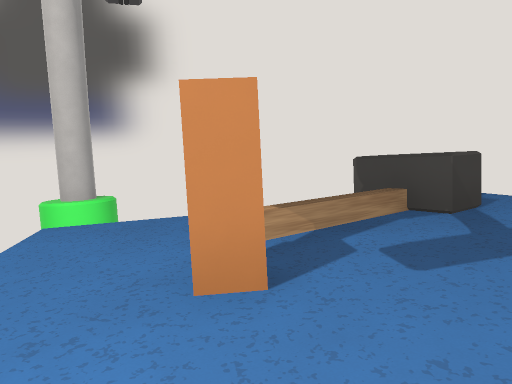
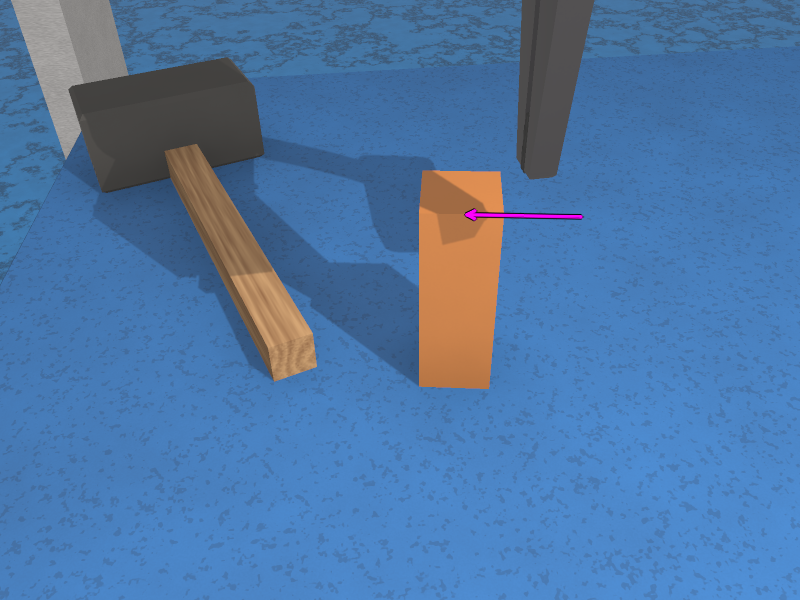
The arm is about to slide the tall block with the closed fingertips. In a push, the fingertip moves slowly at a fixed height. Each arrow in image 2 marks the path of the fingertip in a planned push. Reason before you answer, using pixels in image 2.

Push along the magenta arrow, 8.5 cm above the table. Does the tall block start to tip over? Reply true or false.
Center of mass: [457, 285]
Path: [581, 216] to [466, 214]
The push is 8.5 cm up, and the edge of the base is 1.6 cm past the center of mass.
Tipping takes table friction over about 0.2, and most tables have more.
Answer: true
